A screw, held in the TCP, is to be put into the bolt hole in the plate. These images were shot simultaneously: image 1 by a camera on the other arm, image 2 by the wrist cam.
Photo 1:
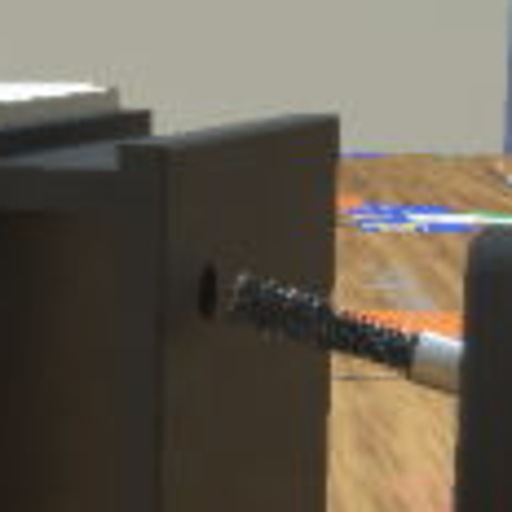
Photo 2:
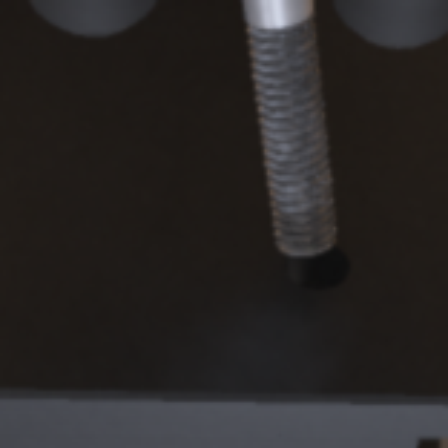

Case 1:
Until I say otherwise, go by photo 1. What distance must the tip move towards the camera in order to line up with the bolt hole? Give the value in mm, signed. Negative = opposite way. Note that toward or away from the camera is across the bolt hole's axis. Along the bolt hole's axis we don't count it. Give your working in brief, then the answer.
Photo 1: tip at (233, 297), bolt hole at (207, 292)
Photo 2: tip at (306, 241), bolt hole at (317, 265)
Let g be the gap along the axis, d the offset away from photo 1's camera, and s the offset downward in photo 1
s ≈ 0.2 mm
In photo 1 it looks 1.8 mm out along the axis: 0.96 g + 0.29 d = 1.8
In photo 2 it looks -0.8 mm across the axis (right is positive): -1.0 d + 0.02 s = -0.8
Solving: g = 1.6 mm, d = 0.8 mm
Final answer: 0.8
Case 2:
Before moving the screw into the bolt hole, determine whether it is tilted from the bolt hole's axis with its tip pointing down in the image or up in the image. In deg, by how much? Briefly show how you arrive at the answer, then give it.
Tip at (233, 297)
10 mm back along its center line: (367, 340)
If it were straight, that would be at (370, 303)
The difference has a component of 36.8 px down in the image
At about 14.16 px/mm, that's 36.8 / 14.16 = 2.6 mm
Its tail end leans asin(2.6 / 10) = 15° that way, so its tip points up in the image
Final answer: 15 deg up
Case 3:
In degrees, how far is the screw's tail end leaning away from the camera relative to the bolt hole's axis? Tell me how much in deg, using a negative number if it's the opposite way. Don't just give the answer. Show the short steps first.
If it were straight, the screw would be seen about 74° from end-on
It's seen about 86° from end-on
Its tail end leans 86 - 74 = 12° away from the camera, so its tip points towards the camera
Final answer: 12
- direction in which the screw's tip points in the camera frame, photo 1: [-0.94, -0.32, 0.11]
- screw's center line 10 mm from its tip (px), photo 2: (287, 80)
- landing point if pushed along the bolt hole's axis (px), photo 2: (305, 261)
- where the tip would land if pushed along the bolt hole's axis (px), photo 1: (211, 296)
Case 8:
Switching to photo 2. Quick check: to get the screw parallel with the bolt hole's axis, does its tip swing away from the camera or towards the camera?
away
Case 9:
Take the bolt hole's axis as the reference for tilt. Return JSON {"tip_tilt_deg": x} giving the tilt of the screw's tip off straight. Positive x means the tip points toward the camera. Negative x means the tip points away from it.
{"tip_tilt_deg": 16}
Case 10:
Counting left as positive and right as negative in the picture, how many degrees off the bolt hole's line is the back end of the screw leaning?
11°
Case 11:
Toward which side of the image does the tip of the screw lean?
Right
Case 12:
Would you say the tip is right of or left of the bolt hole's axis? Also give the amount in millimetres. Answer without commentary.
0.8 mm left
